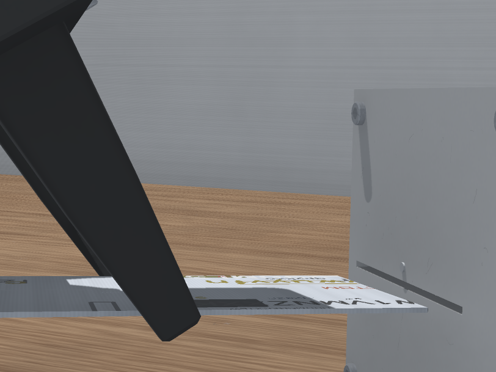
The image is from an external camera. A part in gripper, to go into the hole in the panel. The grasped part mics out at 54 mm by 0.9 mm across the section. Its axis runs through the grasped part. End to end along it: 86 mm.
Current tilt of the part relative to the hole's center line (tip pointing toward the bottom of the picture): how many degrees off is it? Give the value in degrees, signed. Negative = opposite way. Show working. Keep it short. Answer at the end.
Tip at (377, 291)
50 mm back along its center line: (127, 293)
If it were straight, that would be at (128, 299)
The difference has a component of 6.1 px toward the top of the picture
At about 5.34 px/mm, that's 6.1 / 5.34 = 1.1 mm
Its rear end leans asin(1.1 / 50) = 1° that way, so its tip points toward the bottom of the picture
So: 1
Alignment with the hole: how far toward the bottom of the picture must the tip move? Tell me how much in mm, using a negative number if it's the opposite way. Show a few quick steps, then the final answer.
Tip at (377, 291), hole at (402, 284)
Gap along the axis ≈ 6.7 mm
Pushed straight in, it lands at (408, 290)
Its miss has a component of 6.5 px toward the bottom of the picture
Scale that way ≈ 4.92 px/mm
Offset = 6.5 / 4.92 = 1.3 mm
So: -1.3
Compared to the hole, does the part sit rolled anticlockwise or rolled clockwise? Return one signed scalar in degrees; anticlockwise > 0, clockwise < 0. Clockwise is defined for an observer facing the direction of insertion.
4
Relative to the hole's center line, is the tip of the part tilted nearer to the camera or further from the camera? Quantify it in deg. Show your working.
If it were straight, the part would be seen about 68° from end-on
It's seen about 71° from end-on
Its rear end leans 71 - 68 = 3° further from the camera, so its tip points nearer to the camera
So: 3° nearer
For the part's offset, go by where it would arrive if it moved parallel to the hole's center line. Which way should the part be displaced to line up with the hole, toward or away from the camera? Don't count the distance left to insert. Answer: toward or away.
away
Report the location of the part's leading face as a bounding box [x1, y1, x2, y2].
[339, 276, 425, 311]
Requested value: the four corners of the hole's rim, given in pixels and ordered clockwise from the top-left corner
(357, 261), (460, 306), (460, 314), (357, 267)
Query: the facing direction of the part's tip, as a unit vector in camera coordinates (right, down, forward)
[0.97, 0.02, 0.25]
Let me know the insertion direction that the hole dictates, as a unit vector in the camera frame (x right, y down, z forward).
[0.96, 0.00, 0.29]
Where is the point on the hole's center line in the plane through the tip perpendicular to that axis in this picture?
(372, 285)
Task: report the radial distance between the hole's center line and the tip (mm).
3.0
